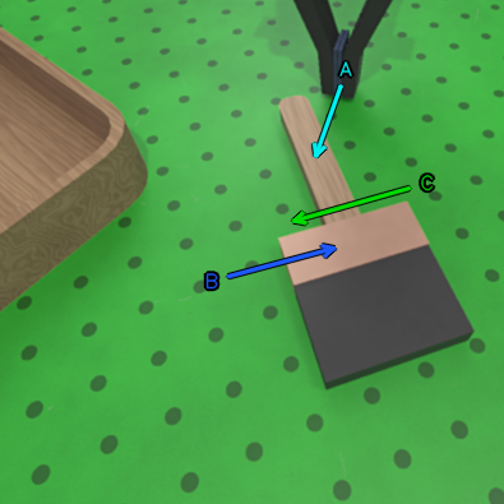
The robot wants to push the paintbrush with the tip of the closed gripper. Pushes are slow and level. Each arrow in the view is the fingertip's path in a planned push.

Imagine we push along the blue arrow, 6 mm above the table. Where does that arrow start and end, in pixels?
From (228, 276) to (333, 248)

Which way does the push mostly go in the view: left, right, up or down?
right

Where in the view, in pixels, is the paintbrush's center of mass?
(350, 241)

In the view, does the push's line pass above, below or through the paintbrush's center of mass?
Through it

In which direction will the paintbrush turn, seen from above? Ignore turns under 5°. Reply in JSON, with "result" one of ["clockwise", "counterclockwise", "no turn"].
{"result": "no turn"}
